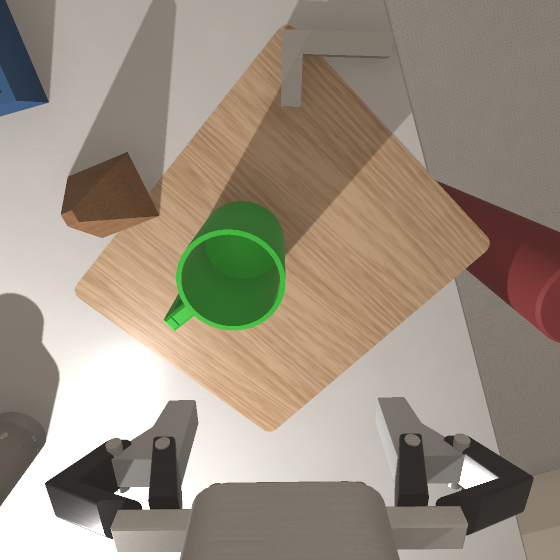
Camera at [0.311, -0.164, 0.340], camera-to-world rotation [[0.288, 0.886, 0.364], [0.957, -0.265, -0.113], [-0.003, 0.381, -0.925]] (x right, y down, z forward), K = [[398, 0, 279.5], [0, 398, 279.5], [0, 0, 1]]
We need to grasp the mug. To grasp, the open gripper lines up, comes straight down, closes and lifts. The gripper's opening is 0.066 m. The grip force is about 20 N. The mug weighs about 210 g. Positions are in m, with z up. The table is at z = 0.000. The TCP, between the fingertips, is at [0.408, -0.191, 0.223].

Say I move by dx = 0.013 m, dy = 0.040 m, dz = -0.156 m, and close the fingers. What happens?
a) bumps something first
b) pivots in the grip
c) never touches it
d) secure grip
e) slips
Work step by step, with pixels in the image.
Open fingertips: [295, 266] and [386, 265]
Their height above the table: 0.067 m
Way in: a finger hits the mug at [283, 272].
Answer: a

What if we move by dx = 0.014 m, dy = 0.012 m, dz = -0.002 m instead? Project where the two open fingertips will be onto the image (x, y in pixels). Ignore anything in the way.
[240, 429] and [414, 427]

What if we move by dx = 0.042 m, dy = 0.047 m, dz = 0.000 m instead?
[347, 466] and [515, 463]
